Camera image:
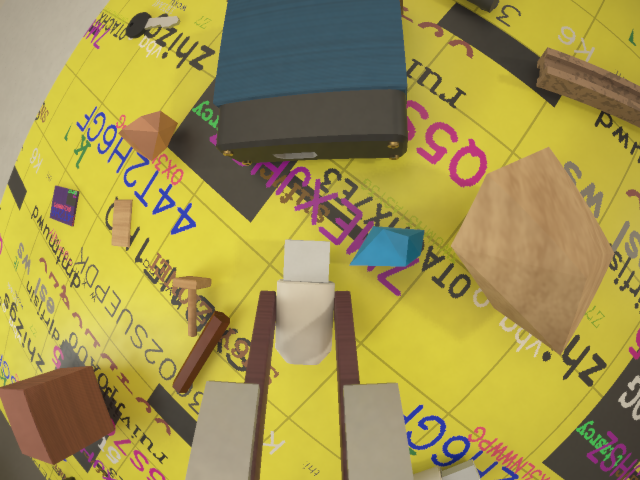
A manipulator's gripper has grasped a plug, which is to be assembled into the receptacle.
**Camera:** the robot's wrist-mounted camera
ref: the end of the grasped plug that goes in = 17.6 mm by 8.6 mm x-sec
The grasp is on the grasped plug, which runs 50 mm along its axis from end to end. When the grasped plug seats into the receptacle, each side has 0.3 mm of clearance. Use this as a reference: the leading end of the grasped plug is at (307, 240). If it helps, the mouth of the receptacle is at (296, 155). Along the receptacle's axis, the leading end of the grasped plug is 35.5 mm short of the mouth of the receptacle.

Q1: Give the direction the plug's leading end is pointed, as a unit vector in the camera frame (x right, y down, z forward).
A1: [0.04, -1.00, 0.02]
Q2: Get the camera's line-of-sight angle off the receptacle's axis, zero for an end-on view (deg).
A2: 76 degrees
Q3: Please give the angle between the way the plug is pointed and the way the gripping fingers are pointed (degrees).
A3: 55 degrees
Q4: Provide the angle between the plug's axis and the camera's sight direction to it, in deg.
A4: 89 degrees
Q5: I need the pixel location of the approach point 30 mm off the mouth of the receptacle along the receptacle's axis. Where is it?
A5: (294, 226)
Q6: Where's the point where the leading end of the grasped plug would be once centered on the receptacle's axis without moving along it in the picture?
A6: (294, 240)
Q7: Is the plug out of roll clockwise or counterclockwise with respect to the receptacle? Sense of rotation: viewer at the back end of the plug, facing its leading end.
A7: clockwise
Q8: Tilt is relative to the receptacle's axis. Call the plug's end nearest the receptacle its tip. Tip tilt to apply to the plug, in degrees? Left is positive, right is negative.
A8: +2°
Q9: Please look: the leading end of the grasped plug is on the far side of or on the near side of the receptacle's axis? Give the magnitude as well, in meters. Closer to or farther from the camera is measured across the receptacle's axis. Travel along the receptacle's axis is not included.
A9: near side, 0.0037 m
